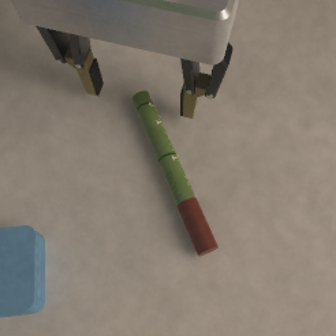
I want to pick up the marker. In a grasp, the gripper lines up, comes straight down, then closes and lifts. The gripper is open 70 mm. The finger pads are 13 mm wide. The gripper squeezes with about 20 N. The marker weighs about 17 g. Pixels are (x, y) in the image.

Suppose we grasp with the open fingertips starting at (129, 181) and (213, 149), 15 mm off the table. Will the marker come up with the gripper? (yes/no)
no
